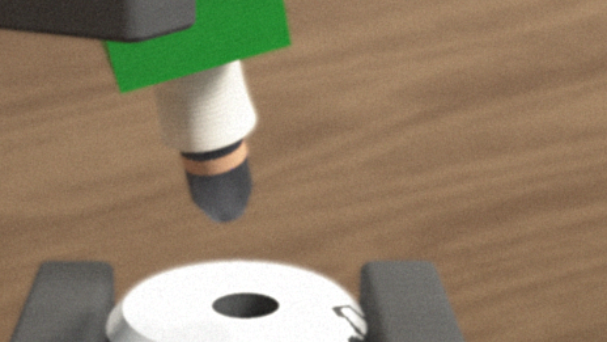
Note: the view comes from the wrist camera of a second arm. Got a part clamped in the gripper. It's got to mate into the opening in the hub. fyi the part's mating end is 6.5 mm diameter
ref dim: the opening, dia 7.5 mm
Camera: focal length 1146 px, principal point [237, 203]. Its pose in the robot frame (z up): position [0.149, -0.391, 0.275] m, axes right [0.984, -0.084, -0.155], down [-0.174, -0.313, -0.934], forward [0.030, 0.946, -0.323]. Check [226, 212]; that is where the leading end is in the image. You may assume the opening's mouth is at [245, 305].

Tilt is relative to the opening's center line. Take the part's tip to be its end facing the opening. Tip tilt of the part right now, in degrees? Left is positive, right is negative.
-10°
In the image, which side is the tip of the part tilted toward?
Right
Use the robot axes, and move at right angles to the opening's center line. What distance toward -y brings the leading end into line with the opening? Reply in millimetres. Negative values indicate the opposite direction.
-0.2
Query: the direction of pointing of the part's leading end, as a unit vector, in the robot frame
[0.05, 0.24, -0.97]
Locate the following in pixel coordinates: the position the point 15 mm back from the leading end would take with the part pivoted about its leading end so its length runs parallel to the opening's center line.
[224, 68]
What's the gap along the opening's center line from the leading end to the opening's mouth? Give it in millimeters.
10.6 mm
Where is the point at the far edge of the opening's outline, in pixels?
[245, 291]
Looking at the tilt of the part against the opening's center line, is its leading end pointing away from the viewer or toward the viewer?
Away
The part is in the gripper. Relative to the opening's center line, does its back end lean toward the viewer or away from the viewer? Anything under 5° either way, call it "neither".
Toward
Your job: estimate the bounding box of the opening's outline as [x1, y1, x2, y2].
[210, 291, 280, 319]
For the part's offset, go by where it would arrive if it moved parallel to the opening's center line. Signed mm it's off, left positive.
1.9 mm
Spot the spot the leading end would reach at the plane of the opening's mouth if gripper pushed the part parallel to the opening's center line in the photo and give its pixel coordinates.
[227, 306]
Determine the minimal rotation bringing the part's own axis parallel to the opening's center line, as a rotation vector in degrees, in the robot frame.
[-13, 11, 2]
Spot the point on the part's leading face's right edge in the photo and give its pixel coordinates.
[245, 209]
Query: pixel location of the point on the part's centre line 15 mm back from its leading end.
[197, 84]
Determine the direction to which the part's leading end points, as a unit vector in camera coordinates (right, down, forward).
[0.18, 0.82, 0.54]
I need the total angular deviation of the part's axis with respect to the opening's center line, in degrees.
18
